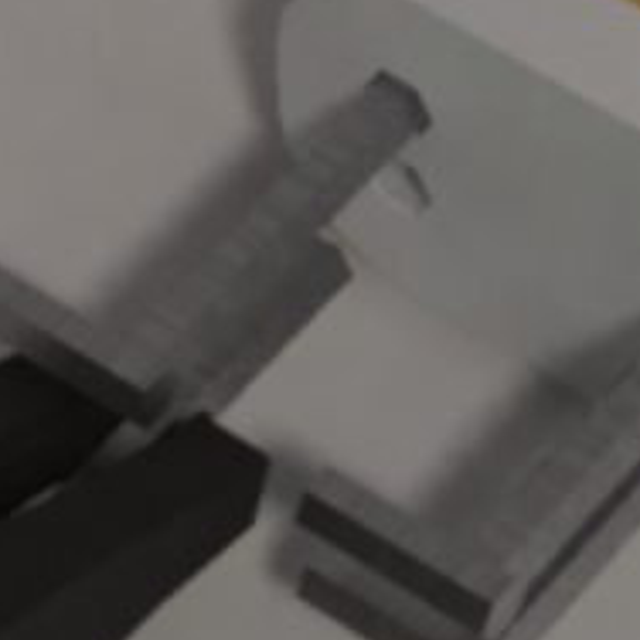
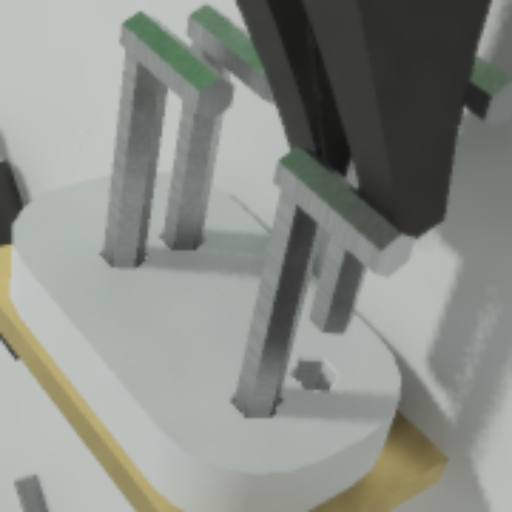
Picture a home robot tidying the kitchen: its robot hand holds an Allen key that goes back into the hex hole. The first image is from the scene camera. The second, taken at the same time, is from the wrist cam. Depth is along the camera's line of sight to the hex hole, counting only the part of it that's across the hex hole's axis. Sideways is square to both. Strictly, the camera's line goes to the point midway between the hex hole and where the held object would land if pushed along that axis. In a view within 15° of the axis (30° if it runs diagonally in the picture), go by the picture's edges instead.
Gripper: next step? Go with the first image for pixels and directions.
It's lined up and straight, so guide it straight in.
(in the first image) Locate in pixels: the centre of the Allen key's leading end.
(327, 256)
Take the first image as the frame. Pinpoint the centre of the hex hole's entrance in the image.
(397, 184)
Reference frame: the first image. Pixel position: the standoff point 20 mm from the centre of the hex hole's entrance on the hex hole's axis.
(229, 358)
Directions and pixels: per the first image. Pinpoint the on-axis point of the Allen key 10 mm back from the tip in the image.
(242, 344)
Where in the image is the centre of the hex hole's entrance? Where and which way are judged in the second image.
(315, 373)
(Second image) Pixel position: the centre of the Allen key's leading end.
(329, 322)
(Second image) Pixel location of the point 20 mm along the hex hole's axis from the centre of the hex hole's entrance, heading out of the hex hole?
(351, 244)
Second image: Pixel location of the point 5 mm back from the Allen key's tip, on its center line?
(338, 289)
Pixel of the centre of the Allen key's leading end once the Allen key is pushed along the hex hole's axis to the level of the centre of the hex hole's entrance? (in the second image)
(315, 373)
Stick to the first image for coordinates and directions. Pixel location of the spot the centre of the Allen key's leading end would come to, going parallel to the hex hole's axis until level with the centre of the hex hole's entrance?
(397, 183)
